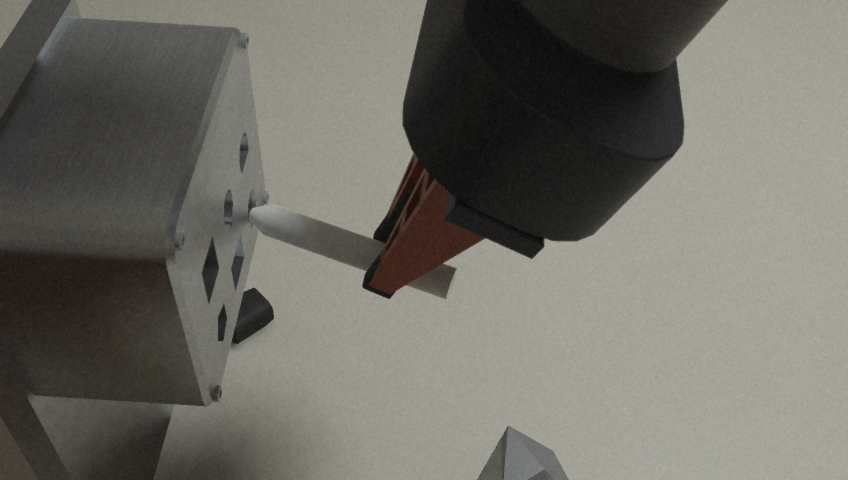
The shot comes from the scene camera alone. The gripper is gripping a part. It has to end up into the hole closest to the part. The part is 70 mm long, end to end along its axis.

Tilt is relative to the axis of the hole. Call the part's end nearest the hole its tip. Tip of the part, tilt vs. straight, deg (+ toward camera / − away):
-9°

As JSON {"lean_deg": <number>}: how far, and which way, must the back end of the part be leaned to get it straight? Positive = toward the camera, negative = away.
{"lean_deg": -9}

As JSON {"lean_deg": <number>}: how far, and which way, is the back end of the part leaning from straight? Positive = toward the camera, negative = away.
{"lean_deg": 9}

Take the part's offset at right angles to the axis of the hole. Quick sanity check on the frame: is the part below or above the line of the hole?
Below

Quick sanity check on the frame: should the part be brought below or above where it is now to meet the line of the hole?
Above

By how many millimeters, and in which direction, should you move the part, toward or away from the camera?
3.8 mm away from the camera

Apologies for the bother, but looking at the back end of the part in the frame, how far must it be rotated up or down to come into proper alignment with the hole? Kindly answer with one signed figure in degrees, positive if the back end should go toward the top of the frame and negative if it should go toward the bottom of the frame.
+15°

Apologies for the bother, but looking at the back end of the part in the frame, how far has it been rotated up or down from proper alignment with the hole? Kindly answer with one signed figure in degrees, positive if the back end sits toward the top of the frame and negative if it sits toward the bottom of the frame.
-15°

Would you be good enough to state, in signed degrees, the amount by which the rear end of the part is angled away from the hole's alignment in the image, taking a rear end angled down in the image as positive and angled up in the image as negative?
+15°
